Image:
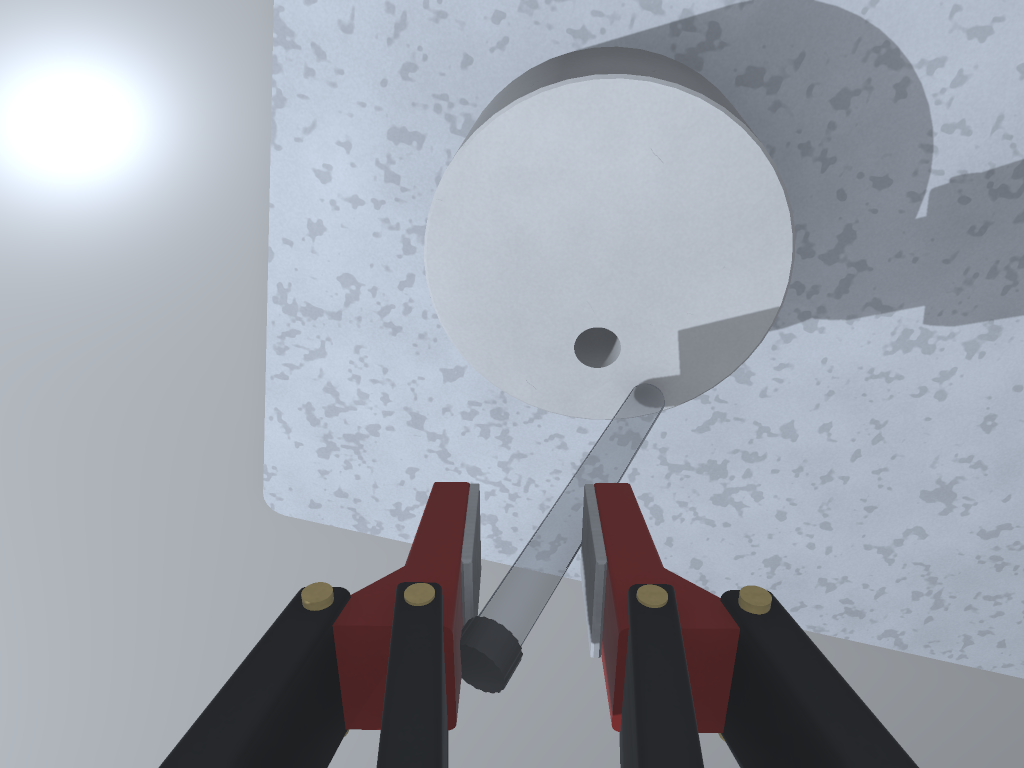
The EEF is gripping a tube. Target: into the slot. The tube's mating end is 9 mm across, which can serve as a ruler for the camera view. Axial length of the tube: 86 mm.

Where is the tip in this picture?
(648, 397)

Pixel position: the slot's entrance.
(597, 347)

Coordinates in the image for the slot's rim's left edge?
(574, 349)

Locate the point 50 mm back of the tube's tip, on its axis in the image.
(566, 526)

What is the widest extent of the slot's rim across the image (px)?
47 px

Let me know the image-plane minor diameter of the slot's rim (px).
40 px

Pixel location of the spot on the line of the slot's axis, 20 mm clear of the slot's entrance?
(597, 391)

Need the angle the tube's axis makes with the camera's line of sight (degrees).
38 deg

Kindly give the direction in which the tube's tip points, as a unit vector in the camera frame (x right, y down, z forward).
[0.47, -0.50, 0.73]

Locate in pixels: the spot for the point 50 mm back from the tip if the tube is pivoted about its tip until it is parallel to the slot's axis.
(664, 538)

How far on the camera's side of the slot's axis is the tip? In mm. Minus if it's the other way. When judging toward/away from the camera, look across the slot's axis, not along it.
-14

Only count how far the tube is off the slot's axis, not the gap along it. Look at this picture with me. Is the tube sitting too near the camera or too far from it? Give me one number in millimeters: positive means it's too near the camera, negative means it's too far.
-14 mm

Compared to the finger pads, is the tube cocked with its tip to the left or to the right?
right

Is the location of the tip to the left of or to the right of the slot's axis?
right

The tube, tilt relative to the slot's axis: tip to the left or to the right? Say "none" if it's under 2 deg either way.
right
